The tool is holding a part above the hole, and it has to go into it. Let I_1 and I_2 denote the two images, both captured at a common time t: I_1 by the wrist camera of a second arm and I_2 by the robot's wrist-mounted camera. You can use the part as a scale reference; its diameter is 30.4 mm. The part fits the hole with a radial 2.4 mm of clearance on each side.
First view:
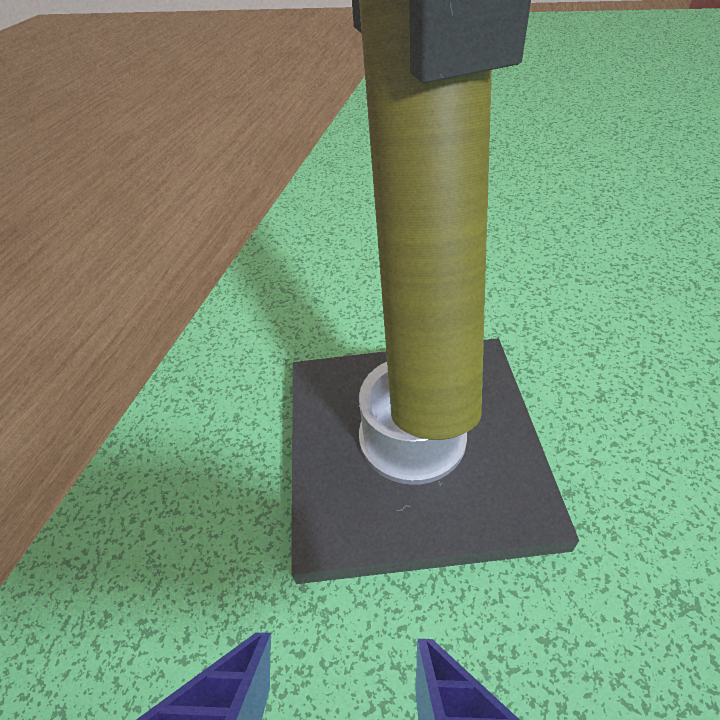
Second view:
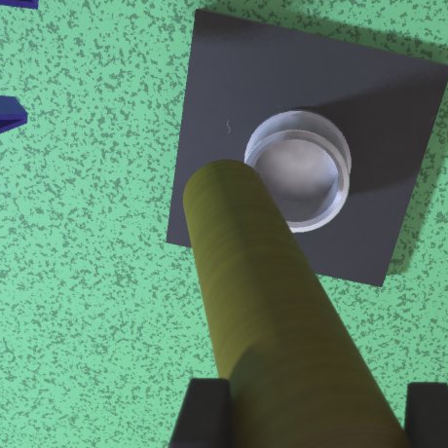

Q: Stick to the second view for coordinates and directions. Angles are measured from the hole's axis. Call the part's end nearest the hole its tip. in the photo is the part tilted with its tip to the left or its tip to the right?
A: left

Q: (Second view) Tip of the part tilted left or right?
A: Left

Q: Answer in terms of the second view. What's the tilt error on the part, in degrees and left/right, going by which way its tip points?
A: 18.4° left

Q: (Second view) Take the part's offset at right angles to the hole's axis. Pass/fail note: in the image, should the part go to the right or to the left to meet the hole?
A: To the right

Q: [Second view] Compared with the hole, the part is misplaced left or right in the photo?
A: Left
